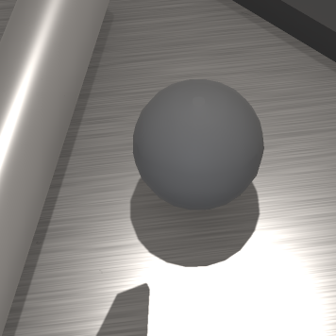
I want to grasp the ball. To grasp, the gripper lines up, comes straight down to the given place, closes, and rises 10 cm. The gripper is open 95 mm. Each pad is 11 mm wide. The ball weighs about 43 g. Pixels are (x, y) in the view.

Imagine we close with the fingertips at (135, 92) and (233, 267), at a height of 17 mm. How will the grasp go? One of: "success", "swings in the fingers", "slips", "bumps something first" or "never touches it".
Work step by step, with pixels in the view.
Way in: clear.
The fingers overlap it by 34 mm from their tips.
Width at the pads: 50 mm
Once gripped, the pads press on it about 10° from head-on.
Weight: about 43 g
Center of mass: (198, 144), 10 mm horizontally from the middle of where it's gripped
The pads can hold that.
Answer: success
